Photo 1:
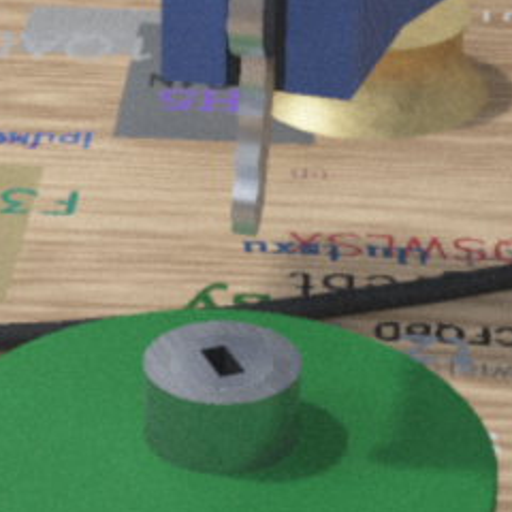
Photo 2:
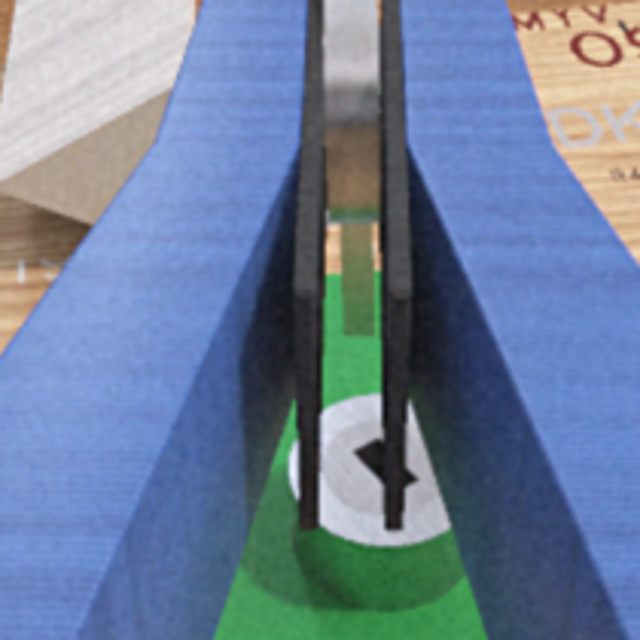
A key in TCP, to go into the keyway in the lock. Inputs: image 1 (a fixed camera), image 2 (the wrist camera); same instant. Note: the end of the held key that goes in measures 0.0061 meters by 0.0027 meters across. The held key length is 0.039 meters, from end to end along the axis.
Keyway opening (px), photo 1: (222, 361)
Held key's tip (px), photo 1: (244, 232)
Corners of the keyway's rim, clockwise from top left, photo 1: (199, 350), (224, 345), (246, 372), (220, 377)
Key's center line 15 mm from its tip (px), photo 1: (255, 104)
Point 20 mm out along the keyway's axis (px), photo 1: (224, 209)
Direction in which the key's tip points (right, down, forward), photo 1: [-0.07, 0.95, 0.32]
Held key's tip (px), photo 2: (360, 328)
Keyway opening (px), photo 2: (385, 466)
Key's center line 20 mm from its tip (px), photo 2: (355, 179)
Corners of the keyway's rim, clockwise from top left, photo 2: (351, 452), (378, 437), (419, 480), (392, 496)
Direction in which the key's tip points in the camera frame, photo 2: [0.04, 0.72, 0.69]
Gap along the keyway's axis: 17.7 mm
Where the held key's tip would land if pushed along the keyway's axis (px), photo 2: (358, 462)
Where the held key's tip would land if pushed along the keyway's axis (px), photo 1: (242, 366)
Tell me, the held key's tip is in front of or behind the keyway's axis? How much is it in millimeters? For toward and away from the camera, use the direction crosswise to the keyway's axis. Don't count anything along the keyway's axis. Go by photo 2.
0.4 mm behind
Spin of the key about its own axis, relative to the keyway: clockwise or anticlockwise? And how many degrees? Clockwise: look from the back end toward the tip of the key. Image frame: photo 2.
36° clockwise
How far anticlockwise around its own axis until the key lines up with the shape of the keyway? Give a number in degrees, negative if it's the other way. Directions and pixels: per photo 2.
+36
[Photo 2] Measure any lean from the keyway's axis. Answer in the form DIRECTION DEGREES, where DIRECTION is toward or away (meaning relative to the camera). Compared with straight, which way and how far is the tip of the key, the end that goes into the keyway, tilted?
away 10
